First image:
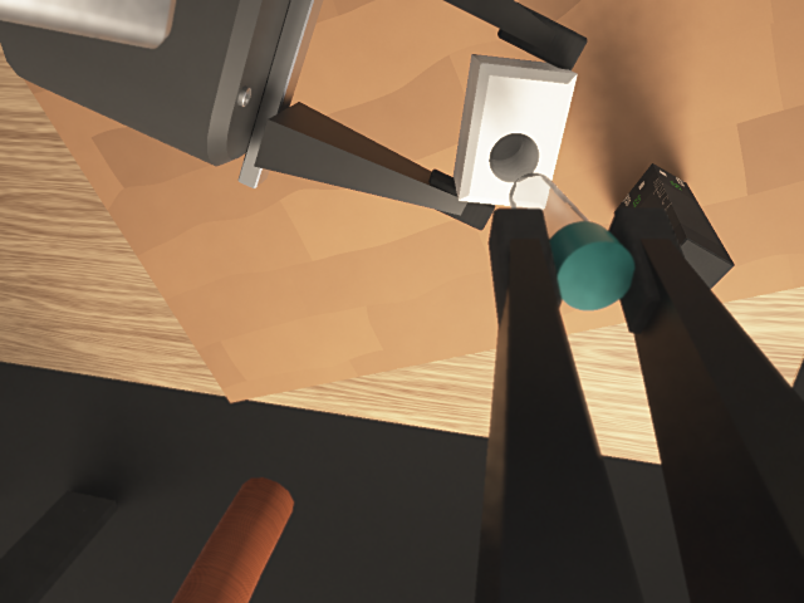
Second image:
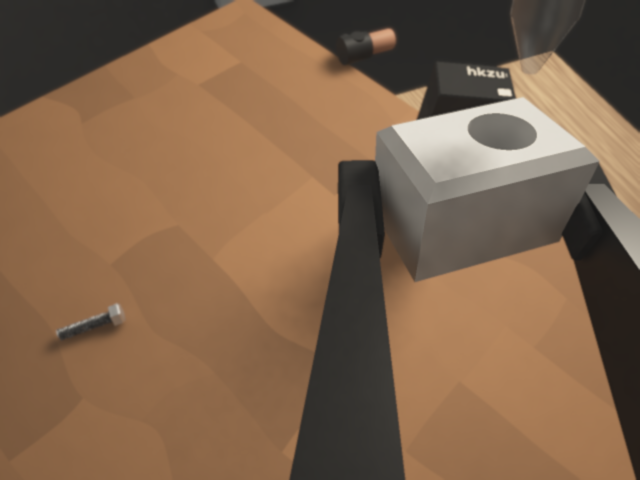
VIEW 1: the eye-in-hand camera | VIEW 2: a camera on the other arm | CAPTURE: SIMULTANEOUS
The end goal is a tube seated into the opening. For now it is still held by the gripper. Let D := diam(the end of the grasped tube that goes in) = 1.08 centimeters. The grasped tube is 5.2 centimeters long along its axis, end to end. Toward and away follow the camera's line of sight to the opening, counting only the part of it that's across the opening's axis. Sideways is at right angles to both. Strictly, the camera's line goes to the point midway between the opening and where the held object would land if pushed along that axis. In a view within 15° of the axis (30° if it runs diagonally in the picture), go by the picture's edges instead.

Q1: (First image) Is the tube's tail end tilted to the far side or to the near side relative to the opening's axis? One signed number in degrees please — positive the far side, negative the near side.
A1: 2
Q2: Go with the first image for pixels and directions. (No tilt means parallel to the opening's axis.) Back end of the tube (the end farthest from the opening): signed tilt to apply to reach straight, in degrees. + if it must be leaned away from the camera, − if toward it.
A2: -2°
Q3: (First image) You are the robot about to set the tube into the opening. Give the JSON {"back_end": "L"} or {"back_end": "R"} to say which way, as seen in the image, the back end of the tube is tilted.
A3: {"back_end": "R"}
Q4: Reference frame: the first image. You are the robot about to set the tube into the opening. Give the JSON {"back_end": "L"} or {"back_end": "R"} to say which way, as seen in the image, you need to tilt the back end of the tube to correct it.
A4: {"back_end": "L"}
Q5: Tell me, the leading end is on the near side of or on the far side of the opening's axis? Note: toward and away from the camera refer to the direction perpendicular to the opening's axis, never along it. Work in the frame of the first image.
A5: Far side
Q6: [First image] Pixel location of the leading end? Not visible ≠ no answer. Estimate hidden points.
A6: [521, 182]
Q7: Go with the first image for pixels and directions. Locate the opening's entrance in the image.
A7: [514, 158]
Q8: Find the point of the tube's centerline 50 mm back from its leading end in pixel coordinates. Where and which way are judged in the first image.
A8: [591, 272]
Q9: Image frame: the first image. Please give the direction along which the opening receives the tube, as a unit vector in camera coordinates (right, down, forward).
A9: [0.01, -0.49, 0.87]
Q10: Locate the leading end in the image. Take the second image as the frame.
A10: [529, 71]
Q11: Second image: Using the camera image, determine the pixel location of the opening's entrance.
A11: [501, 130]
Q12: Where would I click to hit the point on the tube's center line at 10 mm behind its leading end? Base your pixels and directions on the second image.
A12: [545, 12]
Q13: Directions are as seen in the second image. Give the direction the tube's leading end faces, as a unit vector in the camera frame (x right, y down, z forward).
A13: [0.07, 0.72, 0.69]
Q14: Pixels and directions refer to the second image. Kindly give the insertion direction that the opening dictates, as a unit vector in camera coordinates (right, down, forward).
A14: [0.05, 0.69, 0.73]
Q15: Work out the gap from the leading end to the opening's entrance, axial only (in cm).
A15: 1.1 cm
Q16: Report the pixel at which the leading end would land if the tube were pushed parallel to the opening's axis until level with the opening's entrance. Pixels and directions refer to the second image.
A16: [513, 126]
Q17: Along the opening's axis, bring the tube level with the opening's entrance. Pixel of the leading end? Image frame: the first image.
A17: [514, 169]
